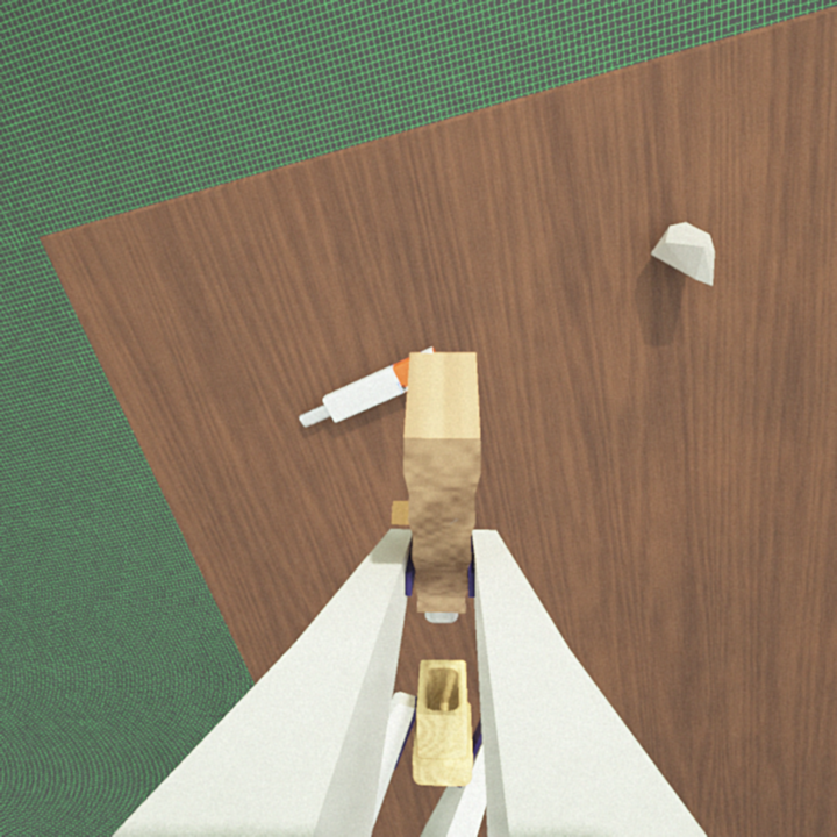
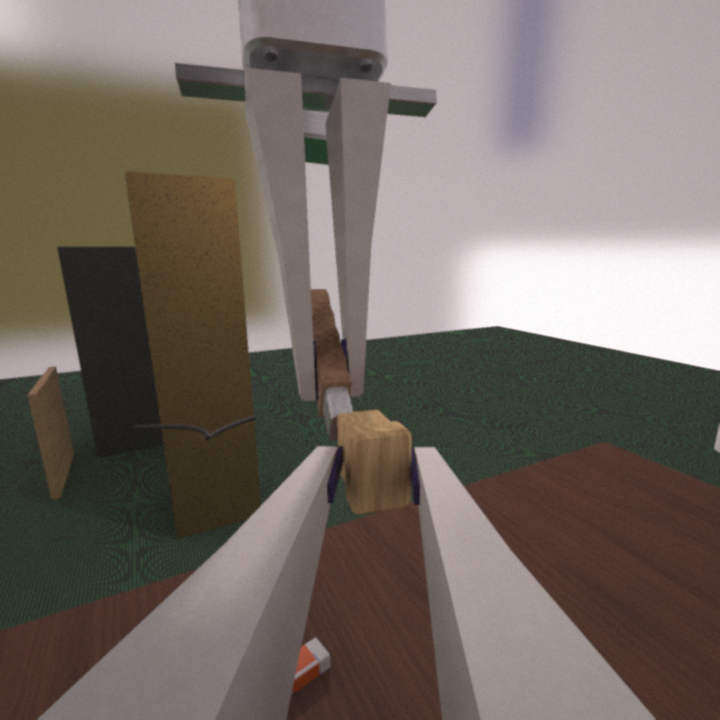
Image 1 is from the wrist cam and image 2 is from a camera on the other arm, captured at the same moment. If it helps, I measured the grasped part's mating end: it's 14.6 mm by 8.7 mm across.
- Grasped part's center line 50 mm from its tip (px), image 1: (442, 495)

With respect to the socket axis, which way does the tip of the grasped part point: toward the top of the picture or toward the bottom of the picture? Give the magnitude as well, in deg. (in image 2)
Down, 32°
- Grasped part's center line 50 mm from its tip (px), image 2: (322, 341)
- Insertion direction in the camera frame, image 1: [0.02, 0.95, 0.31]
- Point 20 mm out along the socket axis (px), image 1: (441, 625)
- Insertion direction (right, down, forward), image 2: [0.26, 0.19, -0.95]
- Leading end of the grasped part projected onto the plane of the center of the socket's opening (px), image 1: (442, 673)
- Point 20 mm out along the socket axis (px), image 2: (344, 421)
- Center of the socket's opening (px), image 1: (442, 686)

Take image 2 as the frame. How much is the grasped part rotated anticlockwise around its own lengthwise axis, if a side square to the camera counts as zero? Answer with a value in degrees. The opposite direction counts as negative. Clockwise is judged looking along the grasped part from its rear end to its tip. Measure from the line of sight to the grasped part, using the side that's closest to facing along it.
+13

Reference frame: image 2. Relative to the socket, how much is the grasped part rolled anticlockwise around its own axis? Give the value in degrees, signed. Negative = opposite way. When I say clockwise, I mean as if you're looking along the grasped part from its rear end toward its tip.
+1

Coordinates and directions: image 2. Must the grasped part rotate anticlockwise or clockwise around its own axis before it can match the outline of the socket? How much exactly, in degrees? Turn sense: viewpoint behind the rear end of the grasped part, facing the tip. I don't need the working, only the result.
Clockwise, 1°

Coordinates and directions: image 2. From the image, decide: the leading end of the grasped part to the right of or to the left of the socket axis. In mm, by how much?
Left, 0.1 mm

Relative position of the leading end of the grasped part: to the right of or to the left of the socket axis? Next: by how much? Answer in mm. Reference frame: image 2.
Left, 0.1 mm
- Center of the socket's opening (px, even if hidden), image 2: (359, 441)
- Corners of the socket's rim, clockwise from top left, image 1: (427, 665), (458, 666), (459, 708), (424, 708)
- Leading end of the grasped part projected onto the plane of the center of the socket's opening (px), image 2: (359, 454)

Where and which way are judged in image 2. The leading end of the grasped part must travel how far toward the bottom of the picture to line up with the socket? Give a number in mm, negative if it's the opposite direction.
-4.4
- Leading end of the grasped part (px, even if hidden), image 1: (441, 596)
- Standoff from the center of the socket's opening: 26.1 mm

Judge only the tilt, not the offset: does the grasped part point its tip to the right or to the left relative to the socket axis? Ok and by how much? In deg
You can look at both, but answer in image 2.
Left, 1°
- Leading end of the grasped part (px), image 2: (341, 428)
